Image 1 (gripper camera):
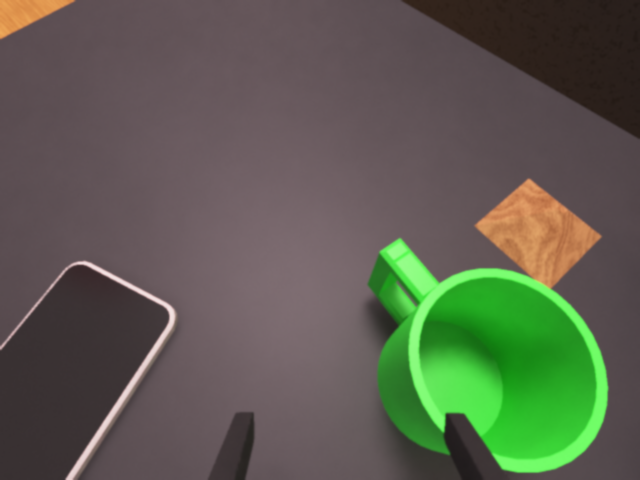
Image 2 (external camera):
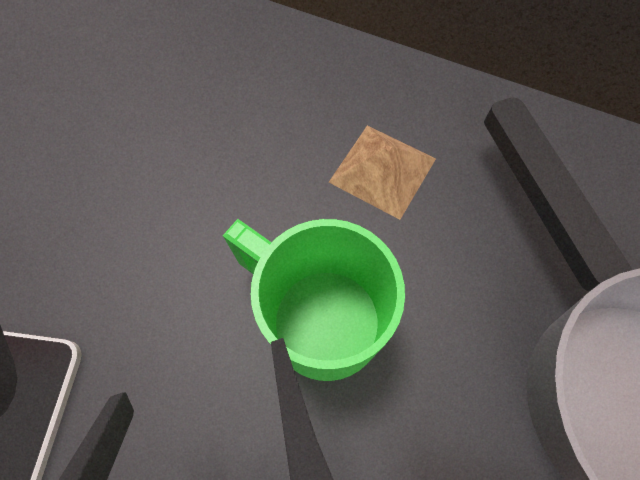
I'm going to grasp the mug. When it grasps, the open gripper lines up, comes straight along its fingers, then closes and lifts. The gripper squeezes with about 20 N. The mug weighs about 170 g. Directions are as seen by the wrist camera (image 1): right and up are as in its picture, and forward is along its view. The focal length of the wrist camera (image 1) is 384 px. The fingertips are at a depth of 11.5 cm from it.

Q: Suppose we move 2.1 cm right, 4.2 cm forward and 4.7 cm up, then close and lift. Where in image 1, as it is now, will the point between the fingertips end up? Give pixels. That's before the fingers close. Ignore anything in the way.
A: (393, 261)

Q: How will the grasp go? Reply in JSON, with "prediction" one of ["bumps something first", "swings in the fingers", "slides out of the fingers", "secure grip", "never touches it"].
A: {"prediction": "bumps something first"}

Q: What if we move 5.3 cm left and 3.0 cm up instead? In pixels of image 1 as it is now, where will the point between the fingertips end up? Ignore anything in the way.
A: (172, 323)
